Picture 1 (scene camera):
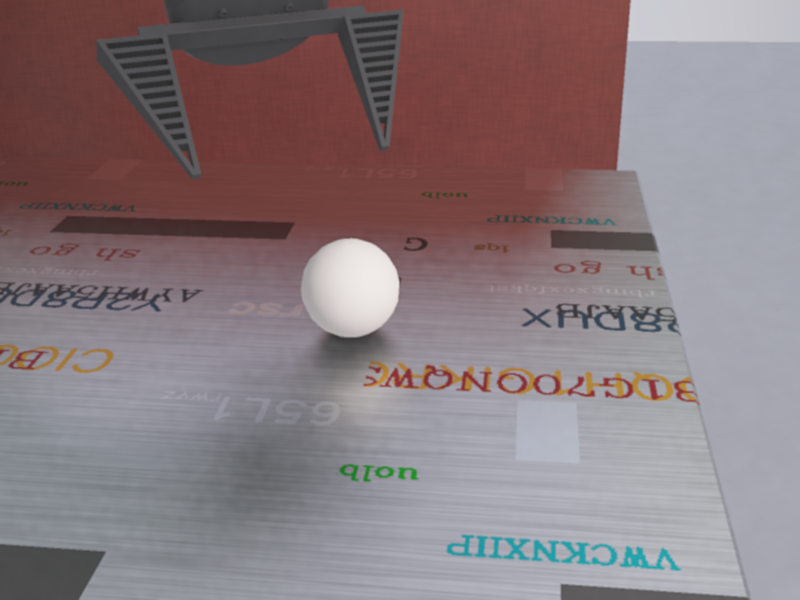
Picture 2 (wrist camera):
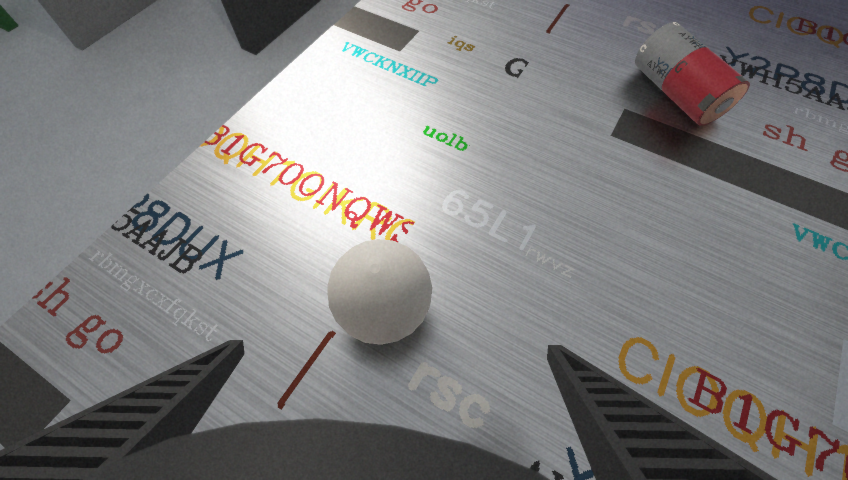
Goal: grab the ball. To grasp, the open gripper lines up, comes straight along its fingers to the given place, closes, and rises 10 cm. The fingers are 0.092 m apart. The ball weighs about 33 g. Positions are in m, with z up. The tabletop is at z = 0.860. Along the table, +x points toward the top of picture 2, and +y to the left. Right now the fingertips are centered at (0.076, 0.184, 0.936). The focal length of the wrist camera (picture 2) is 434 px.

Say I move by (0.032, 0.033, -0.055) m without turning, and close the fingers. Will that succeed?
No

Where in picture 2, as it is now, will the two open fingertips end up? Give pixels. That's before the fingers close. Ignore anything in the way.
(229, 311) and (433, 314)

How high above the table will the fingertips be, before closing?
0.021 m
